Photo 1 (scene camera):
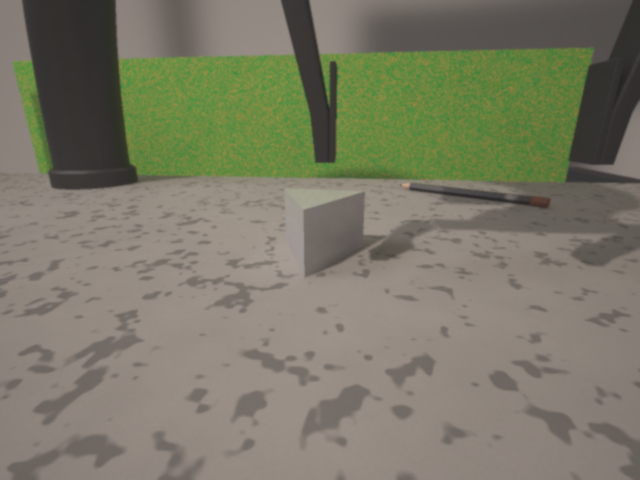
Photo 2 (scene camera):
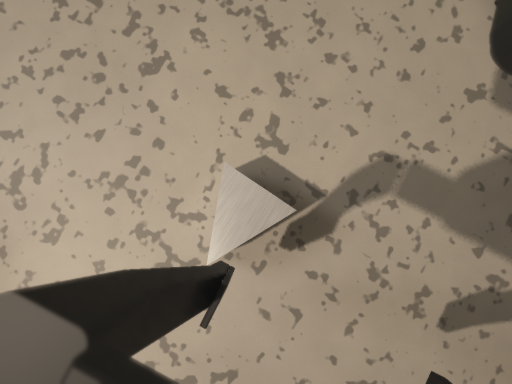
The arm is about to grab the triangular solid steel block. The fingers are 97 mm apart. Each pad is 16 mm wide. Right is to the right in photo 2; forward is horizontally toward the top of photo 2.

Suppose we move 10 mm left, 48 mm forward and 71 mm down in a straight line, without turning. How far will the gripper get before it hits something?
About 25 mm
